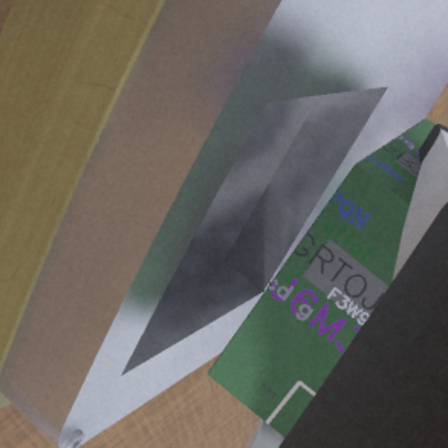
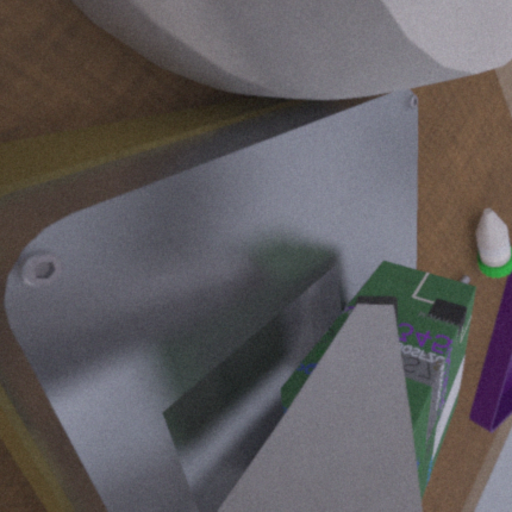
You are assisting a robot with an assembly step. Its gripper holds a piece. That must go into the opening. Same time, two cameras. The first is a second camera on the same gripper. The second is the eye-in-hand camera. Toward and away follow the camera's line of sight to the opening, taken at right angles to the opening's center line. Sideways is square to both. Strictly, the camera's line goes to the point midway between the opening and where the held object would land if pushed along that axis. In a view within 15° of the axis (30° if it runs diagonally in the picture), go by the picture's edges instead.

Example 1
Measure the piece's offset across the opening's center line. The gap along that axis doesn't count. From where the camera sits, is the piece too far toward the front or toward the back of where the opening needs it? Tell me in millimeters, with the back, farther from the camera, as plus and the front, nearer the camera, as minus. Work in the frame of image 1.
+15.4 mm

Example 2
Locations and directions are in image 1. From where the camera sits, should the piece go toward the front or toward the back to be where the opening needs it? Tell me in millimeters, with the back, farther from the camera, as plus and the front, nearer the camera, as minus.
-15.4 mm

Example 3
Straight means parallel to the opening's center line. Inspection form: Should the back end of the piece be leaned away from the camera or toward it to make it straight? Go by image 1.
The back end should be leaned 6° toward the camera.

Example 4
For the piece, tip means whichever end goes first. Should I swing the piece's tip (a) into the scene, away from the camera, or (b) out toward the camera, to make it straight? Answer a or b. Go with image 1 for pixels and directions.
a

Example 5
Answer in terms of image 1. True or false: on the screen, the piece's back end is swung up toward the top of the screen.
False

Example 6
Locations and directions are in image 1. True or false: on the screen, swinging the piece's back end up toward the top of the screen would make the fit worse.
False

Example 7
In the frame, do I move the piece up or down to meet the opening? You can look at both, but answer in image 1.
down
